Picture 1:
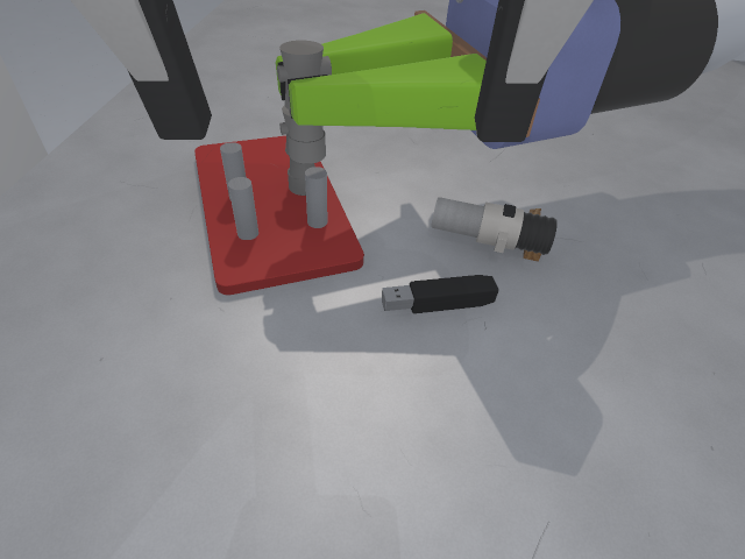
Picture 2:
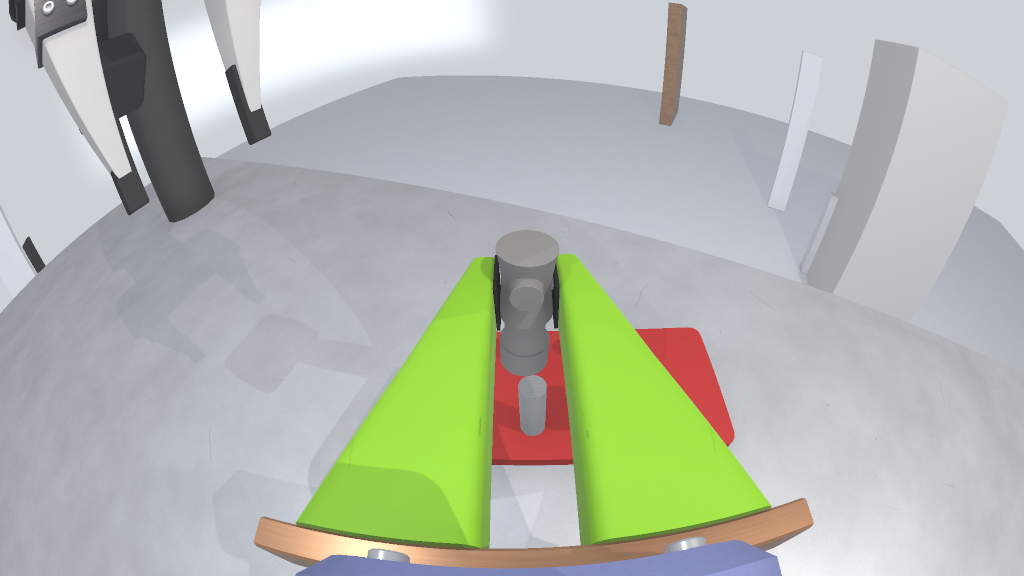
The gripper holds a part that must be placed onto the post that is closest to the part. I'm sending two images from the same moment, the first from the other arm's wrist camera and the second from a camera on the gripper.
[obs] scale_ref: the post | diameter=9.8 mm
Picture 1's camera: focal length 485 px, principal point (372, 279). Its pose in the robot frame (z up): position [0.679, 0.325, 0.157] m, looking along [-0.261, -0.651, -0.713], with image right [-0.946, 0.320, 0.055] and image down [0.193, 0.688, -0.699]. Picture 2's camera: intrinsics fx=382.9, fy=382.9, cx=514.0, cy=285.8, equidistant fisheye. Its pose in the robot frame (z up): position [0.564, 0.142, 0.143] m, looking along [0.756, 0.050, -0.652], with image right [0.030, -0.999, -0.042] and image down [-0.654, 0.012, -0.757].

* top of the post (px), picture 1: (315, 172)
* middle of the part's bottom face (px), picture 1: (307, 155)
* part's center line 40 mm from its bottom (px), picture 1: (302, 57)
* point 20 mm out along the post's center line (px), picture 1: (314, 131)
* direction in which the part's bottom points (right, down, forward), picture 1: [-0.04, 0.73, 0.68]
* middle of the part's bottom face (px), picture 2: (523, 357)
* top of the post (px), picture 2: (532, 386)
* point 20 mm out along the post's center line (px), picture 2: (531, 349)
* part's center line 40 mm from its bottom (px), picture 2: (527, 258)
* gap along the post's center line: 11 mm
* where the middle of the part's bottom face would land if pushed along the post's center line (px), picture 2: (524, 377)
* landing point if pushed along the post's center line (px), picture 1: (308, 177)

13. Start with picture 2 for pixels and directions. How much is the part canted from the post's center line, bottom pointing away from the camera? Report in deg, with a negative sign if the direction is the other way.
0

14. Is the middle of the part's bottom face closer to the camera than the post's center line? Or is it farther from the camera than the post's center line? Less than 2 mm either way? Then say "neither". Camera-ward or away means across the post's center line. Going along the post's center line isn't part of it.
farther

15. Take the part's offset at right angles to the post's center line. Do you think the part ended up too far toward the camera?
No

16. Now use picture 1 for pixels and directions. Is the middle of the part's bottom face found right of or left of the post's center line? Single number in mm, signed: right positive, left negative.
-3

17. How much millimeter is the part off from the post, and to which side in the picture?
3 mm to the left
